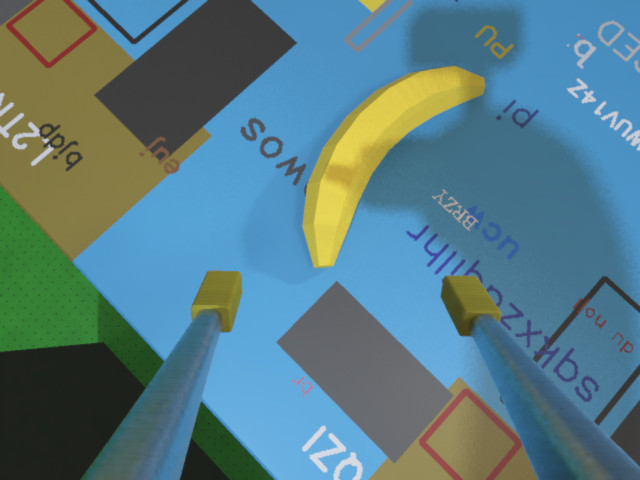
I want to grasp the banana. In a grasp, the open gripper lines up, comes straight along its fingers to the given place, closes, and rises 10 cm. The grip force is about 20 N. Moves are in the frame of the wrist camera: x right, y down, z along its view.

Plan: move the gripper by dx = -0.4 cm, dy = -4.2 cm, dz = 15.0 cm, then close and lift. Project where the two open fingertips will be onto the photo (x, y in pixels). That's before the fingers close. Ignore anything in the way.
[277, 192] and [369, 194]

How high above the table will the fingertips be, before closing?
1.0 cm

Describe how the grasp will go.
It's held firmly, and lifts cleanly.
